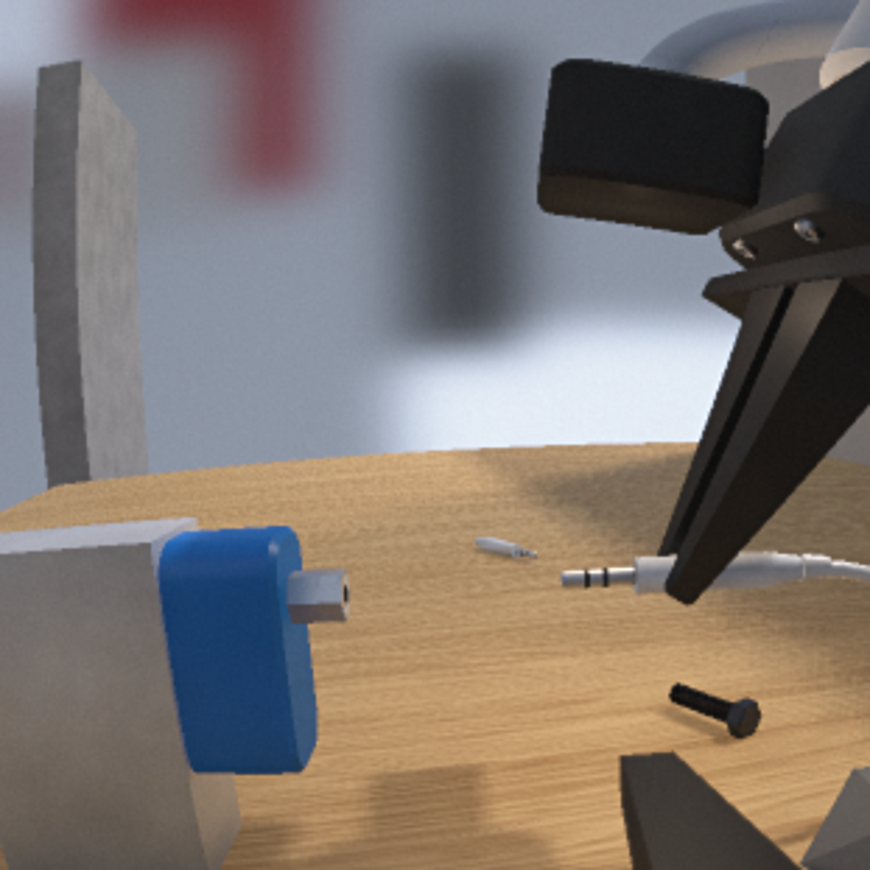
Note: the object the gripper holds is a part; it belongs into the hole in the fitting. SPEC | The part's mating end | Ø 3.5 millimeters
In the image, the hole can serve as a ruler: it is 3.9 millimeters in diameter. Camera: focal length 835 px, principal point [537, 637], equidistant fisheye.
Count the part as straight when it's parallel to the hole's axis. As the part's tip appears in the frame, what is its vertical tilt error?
Tip tilted down
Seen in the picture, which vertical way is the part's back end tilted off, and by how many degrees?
Up, 2°
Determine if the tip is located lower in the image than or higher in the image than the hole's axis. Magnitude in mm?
1.5 mm higher
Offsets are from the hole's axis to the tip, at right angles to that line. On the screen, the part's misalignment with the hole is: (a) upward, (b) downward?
(a) upward
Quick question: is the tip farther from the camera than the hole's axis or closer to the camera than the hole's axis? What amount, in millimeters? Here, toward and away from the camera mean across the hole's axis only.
Hard to tell from this view: somewhere between 4.0 mm farther and 15.0 mm farther. I'd look again from closer, or from another side.
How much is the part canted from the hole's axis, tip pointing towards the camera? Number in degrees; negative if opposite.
0
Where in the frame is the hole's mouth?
[345, 595]
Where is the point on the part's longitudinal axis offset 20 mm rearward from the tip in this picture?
[666, 574]
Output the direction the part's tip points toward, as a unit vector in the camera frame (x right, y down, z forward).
[-1.00, 0.06, -0.04]
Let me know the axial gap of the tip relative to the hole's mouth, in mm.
38.9
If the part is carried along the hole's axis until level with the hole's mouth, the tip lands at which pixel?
[352, 586]
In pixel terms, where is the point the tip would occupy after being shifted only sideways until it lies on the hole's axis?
[563, 588]
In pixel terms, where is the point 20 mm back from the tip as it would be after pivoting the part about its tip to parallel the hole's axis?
[667, 577]
